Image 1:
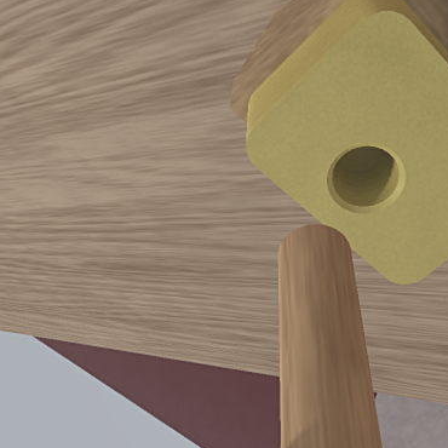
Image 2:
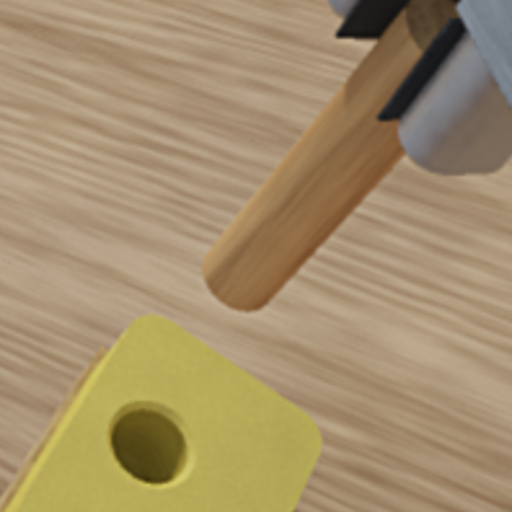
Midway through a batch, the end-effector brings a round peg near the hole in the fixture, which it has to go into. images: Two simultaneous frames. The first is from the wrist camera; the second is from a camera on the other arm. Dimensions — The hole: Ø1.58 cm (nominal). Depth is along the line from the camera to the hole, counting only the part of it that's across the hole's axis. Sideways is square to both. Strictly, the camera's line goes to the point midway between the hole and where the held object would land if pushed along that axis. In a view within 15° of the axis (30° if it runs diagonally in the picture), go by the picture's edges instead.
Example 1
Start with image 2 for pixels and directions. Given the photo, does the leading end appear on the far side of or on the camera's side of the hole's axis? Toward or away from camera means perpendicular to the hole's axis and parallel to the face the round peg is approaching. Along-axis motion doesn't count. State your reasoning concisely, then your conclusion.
Image 2: leading end at (237, 277), hole at (152, 443)
Image 1: leading end at (314, 255), hole at (366, 179)
Let g be the gap along the axis, d the offset away from image 2's camera, and s the offset to the right in image 2
s ≈ -8.6 mm
In image 2 it looks 30.9 mm out along the axis: 0.57 g + 0.82 d + 0.02 s = 30.9
In image 1 it looks 11.4 mm out along the axis: 0.49 g - 0.81 d - 0.32 s = 11.4
Solving: g = 37.4 mm, d = 11.9 mm
Answer: Far side
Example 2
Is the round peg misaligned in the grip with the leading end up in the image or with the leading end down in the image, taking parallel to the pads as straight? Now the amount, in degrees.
Up, 4°
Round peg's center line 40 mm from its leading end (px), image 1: (328, 413)
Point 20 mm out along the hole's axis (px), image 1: (376, 225)
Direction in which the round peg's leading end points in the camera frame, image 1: [-0.07, -0.60, 0.80]
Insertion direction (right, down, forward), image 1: [-0.07, -0.60, 0.80]
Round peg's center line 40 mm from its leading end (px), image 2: (355, 142)
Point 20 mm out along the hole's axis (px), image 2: (196, 397)
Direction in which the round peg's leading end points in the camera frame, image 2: [-0.46, 0.42, 0.78]
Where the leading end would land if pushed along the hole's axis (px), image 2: (152, 376)
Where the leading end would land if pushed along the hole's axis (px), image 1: (306, 162)
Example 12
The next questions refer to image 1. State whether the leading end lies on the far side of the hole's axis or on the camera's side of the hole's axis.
Camera's side
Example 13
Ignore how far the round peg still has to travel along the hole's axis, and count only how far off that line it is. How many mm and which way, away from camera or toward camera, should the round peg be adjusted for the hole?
6.9 mm away from the camera.
